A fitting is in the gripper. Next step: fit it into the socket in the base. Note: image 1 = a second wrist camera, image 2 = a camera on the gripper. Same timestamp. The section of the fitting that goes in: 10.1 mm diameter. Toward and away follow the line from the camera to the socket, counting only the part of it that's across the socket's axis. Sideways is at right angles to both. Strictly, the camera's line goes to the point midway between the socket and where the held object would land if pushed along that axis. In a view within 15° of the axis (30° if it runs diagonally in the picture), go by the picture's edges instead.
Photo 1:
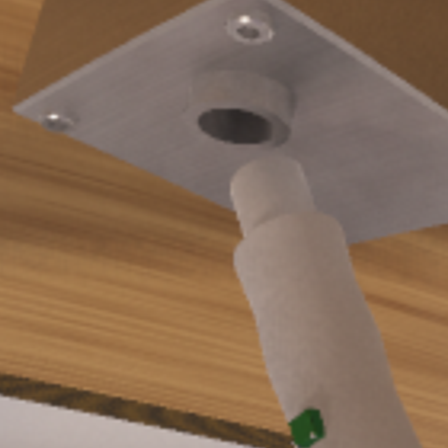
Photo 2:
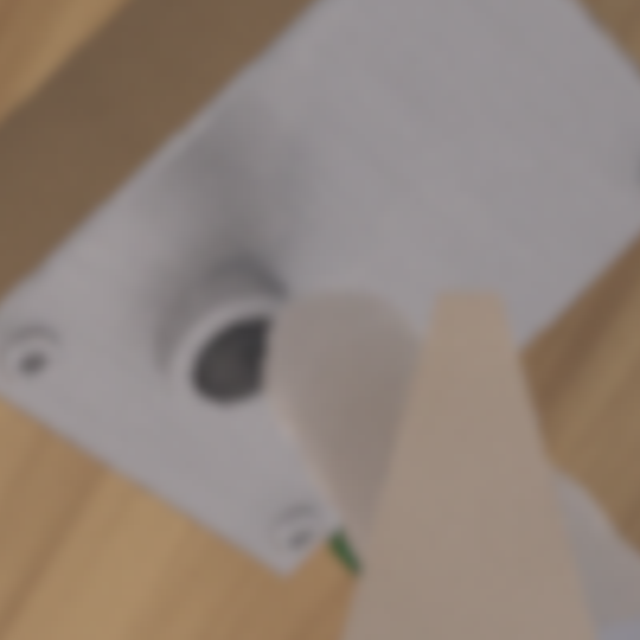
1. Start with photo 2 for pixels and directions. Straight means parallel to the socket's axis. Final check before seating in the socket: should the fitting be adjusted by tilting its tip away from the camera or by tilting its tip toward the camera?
It should be adjusted by tilting its tip 28° toward the camera.

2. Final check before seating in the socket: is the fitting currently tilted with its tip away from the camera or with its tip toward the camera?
It is tilted with its tip 28° away from the camera.

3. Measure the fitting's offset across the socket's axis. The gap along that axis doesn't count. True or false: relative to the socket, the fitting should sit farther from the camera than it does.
True

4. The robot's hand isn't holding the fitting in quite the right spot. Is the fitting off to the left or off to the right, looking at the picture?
It's off to the right.
